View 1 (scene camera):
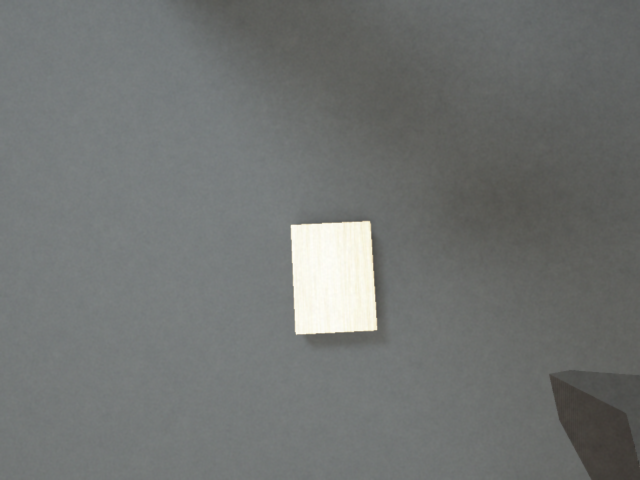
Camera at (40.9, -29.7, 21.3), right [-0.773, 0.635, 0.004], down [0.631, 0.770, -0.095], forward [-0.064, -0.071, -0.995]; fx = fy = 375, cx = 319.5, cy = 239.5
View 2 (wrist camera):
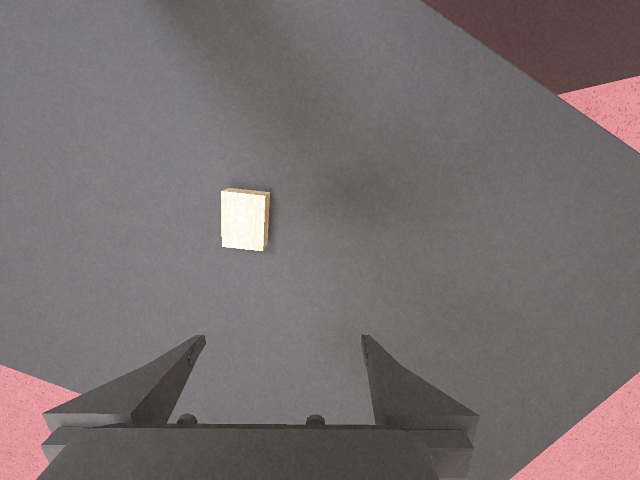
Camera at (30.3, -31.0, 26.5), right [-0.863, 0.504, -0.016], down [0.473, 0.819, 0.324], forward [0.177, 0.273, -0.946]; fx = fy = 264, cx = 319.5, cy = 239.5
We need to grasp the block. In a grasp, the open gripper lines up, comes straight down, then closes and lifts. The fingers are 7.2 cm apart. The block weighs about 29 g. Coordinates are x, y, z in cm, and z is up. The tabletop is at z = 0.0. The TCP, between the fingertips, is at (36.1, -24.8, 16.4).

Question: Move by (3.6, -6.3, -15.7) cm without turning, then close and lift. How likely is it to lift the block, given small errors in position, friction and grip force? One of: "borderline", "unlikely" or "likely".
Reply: likely

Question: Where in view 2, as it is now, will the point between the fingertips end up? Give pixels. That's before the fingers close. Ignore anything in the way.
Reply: (241, 199)

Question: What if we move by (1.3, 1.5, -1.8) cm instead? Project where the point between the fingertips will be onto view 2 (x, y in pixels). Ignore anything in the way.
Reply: (281, 345)

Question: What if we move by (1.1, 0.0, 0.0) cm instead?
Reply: (262, 348)

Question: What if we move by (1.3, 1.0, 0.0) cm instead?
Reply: (271, 364)

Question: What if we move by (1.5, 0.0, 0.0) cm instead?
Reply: (256, 351)
